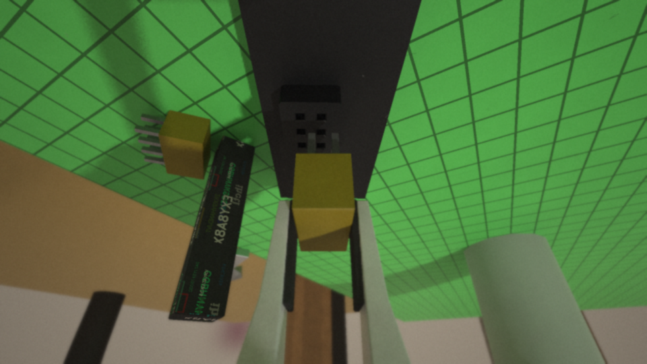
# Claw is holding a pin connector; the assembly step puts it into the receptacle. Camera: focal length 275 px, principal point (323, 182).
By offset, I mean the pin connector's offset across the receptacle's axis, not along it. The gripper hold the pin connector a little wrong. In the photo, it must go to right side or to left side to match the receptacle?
Left side
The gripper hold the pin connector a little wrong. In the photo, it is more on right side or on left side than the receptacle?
Right side
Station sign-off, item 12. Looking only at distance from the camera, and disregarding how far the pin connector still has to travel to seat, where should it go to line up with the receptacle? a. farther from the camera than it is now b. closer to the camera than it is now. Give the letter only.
a
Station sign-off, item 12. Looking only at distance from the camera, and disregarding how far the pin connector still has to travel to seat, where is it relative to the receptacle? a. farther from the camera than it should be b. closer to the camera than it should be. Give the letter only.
b
